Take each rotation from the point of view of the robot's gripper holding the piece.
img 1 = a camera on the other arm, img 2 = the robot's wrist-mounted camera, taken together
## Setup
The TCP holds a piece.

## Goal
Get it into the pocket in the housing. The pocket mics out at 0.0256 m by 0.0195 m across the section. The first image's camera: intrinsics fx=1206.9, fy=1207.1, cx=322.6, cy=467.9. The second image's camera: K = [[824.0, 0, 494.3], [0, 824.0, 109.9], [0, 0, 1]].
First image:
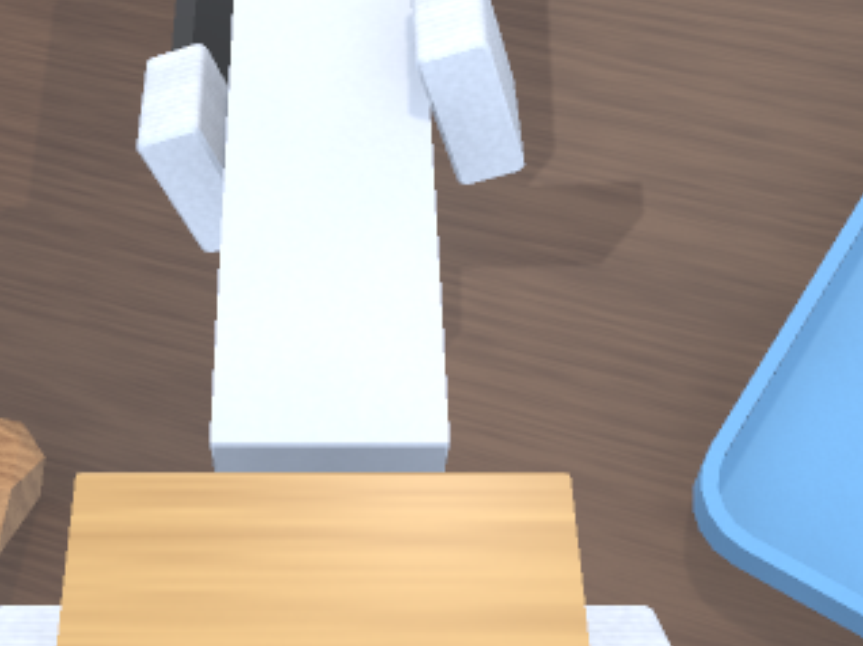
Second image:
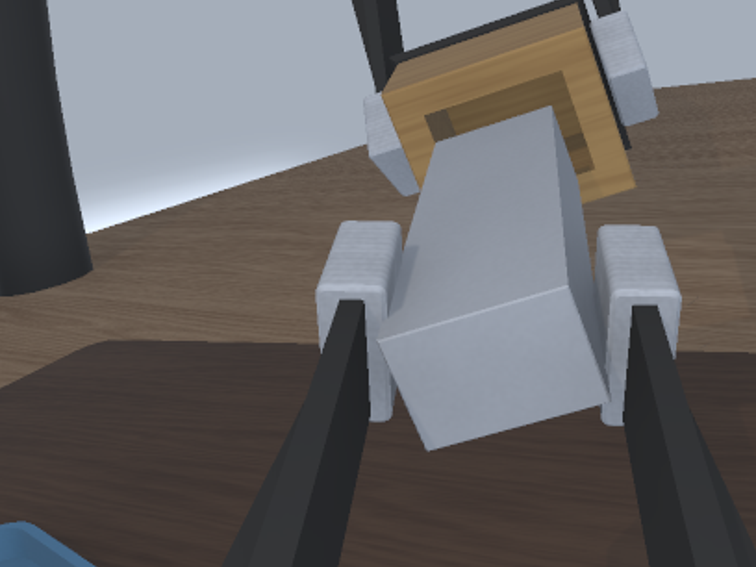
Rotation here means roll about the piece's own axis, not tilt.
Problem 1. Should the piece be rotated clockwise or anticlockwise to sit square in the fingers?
clockwise
